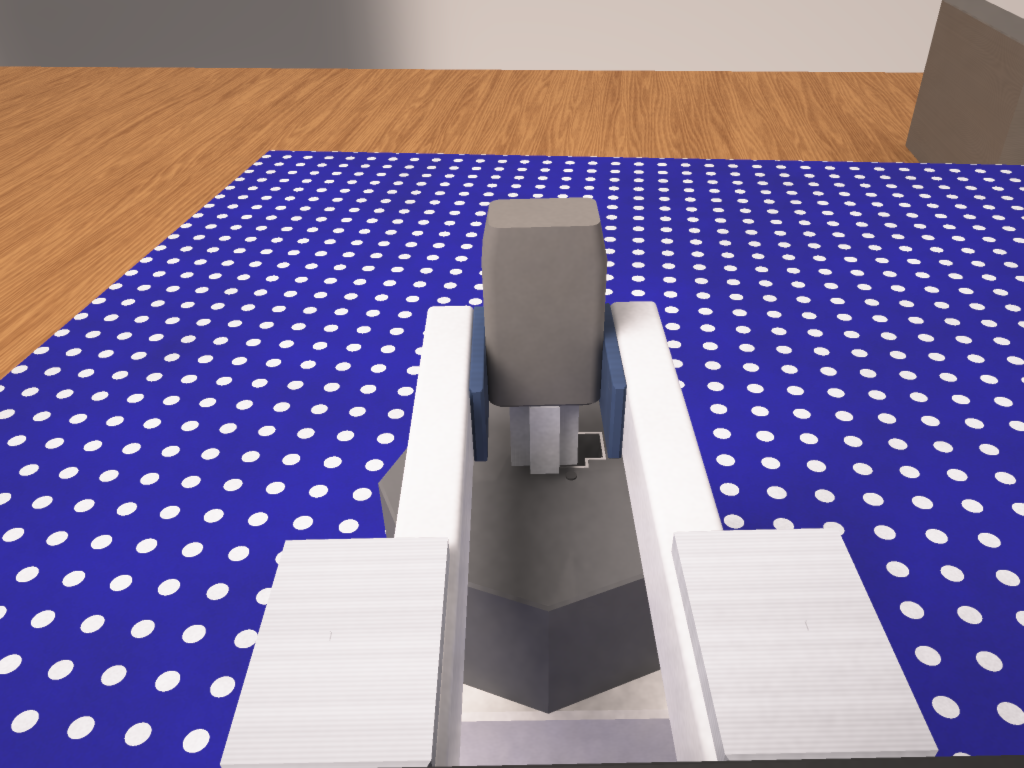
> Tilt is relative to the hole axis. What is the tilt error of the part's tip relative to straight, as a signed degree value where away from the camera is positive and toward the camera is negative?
+2.0°
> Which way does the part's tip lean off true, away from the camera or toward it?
Away
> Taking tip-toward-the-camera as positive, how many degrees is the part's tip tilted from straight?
-2.0 degrees
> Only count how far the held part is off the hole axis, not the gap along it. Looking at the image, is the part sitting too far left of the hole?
Yes
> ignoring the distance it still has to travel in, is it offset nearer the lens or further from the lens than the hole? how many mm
nearer the lens, 5 mm
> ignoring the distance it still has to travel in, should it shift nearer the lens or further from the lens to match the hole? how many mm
further from the lens, 5 mm
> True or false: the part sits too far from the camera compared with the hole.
False
